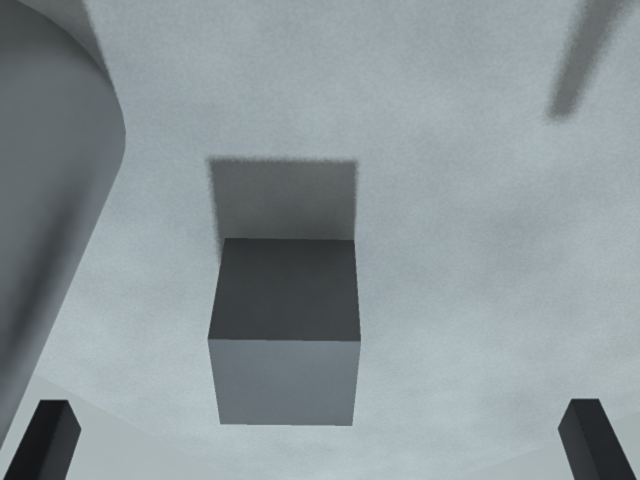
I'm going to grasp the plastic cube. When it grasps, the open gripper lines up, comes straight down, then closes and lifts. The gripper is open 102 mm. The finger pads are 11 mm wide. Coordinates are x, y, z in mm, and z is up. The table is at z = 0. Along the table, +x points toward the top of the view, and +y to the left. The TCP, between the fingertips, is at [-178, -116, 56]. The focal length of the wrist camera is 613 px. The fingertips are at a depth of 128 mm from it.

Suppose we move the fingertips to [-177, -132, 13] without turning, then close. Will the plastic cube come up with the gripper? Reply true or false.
false
